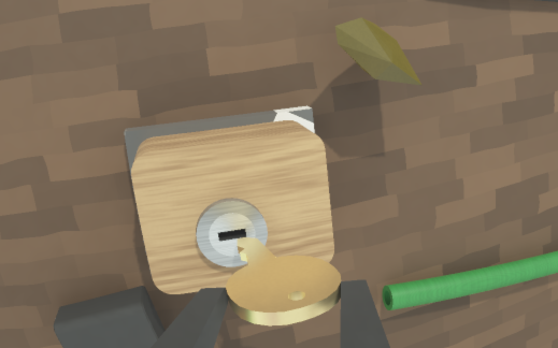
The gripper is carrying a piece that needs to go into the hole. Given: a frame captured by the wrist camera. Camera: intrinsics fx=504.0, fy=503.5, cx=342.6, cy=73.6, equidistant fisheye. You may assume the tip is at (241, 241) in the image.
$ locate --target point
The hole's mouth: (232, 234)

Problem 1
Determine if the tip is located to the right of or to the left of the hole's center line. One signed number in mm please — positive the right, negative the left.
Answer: 2
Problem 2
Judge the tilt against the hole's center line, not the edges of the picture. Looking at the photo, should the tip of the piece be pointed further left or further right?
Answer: It should be pointed further right.
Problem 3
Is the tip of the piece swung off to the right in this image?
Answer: No.
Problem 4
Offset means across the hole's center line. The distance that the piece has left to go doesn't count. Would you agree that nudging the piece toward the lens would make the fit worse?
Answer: No
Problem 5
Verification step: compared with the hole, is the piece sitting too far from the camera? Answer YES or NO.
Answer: YES
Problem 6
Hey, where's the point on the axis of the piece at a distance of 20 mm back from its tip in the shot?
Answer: (265, 268)
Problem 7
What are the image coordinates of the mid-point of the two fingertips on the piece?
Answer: (283, 291)
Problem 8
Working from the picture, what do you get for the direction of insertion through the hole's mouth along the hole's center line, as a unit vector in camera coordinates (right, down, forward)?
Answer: [-0.33, -0.07, 0.94]
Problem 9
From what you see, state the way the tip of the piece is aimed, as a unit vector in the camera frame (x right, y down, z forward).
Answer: [-0.49, -0.05, 0.87]
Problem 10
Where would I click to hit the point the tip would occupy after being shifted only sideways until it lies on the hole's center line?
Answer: (233, 238)
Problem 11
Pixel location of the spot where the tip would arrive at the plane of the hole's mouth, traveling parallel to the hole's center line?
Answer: (240, 238)
